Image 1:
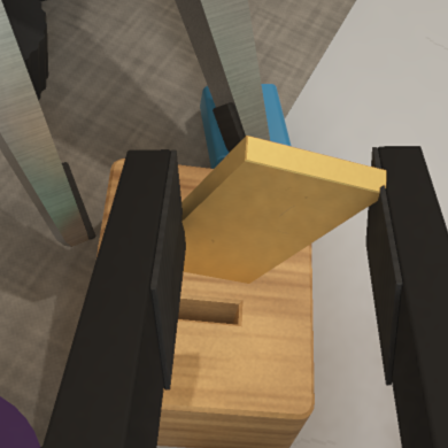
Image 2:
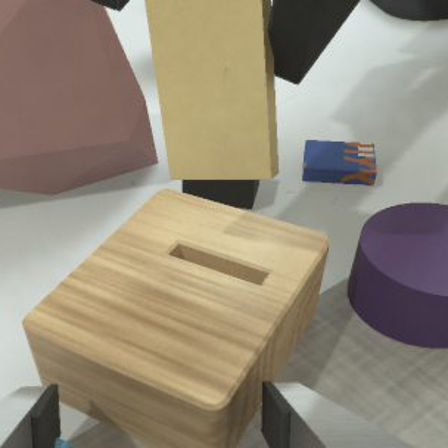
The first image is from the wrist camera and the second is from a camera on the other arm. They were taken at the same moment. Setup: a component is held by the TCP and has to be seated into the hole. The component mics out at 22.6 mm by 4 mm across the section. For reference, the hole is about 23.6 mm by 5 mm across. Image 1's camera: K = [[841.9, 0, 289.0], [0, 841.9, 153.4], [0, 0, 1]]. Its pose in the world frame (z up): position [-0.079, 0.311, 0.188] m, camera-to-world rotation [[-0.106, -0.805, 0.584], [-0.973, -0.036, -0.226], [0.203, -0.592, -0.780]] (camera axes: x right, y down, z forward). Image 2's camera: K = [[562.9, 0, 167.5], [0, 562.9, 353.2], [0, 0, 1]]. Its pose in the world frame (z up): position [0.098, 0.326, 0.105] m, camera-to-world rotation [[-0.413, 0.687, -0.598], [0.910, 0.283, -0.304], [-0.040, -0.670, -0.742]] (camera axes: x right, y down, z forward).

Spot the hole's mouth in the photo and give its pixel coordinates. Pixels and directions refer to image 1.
(184, 307)

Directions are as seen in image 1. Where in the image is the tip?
(195, 264)

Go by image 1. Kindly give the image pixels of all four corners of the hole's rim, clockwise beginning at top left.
(130, 292), (239, 302), (238, 323), (127, 313)

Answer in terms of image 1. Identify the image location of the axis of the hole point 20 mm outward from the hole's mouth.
(195, 261)

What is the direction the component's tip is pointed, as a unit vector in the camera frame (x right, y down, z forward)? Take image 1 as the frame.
[-0.43, 0.38, 0.82]

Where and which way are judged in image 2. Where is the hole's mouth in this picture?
(217, 261)

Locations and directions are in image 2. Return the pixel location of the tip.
(222, 177)

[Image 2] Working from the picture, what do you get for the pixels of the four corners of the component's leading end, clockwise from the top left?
(170, 180), (179, 174), (279, 174), (271, 180)

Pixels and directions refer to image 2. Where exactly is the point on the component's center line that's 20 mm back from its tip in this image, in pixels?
(212, 68)

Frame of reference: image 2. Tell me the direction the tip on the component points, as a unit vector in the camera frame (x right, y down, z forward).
[0.15, 0.85, 0.51]

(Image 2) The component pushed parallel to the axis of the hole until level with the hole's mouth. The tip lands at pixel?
(219, 258)

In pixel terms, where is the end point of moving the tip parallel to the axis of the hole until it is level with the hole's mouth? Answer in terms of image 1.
(184, 312)

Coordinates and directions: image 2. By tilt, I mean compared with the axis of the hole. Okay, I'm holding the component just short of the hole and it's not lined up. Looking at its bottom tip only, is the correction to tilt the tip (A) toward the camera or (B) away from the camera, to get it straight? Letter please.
B

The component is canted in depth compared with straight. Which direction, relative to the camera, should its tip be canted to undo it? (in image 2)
Away from the camera

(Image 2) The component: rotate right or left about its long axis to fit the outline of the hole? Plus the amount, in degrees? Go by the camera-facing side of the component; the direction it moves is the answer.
1° left

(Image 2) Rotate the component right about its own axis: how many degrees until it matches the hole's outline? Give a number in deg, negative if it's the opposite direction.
-1

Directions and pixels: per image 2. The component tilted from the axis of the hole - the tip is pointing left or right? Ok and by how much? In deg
8° right

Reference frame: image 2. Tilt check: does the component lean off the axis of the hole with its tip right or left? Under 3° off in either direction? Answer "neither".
right

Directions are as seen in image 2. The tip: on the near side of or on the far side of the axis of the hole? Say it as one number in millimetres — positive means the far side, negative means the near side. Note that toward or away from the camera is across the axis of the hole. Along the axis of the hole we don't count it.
+1.0
